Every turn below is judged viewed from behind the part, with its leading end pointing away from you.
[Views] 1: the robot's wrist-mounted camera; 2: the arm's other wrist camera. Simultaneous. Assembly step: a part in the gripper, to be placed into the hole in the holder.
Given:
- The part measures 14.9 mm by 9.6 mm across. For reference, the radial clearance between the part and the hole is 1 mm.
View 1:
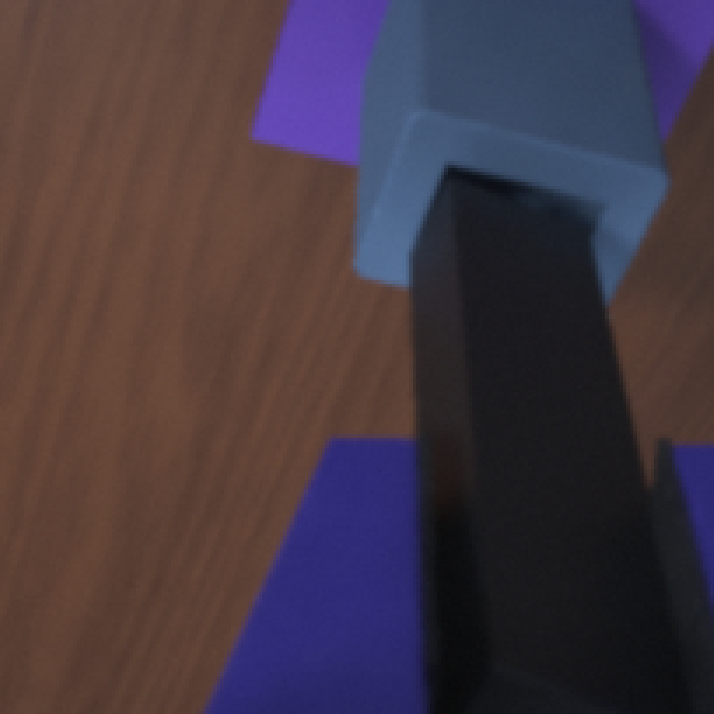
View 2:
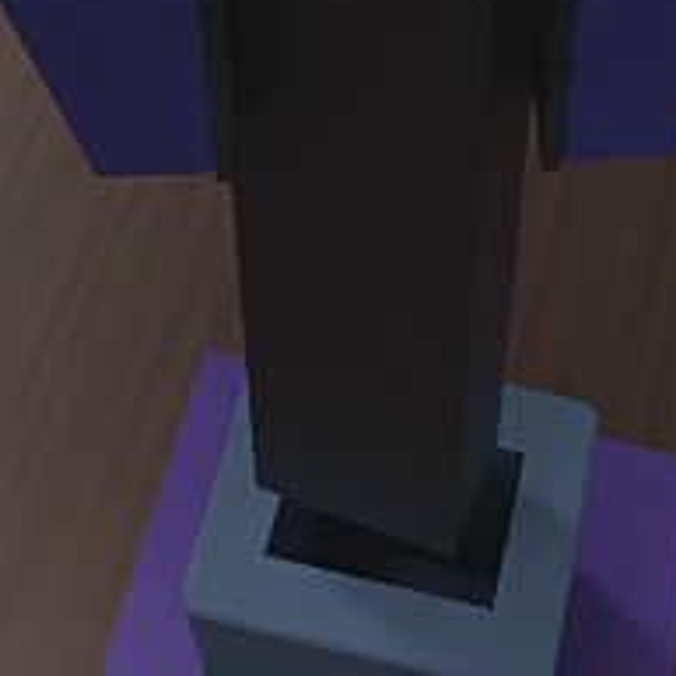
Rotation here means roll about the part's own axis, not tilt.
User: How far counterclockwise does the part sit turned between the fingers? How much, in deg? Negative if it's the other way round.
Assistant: -23

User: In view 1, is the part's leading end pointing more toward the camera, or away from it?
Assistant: Away

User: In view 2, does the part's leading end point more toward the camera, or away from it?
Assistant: Away
